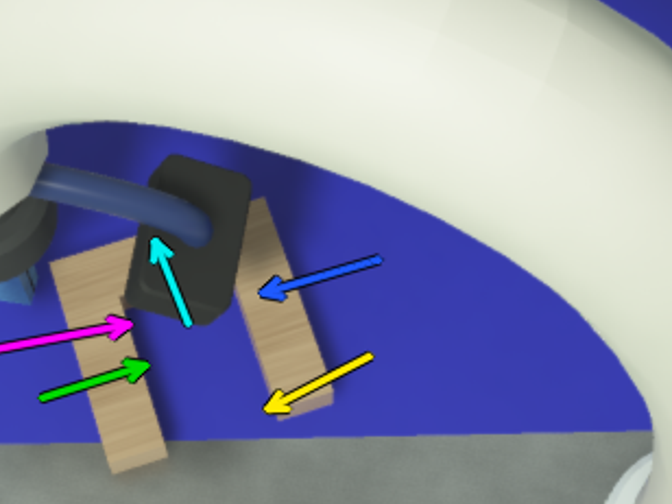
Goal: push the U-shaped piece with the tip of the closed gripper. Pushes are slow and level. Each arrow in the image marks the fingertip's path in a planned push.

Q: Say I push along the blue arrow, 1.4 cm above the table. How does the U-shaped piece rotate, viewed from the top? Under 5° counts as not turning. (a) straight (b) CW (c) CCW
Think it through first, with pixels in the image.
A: The push goes from [378, 259] to [263, 293].
In the image, it goes mostly left.
The center of mass is at [185, 317].
The push's line passes through the center of mass.
Pushing left, through the center of mass, slides it with almost no turn.
Answer: a
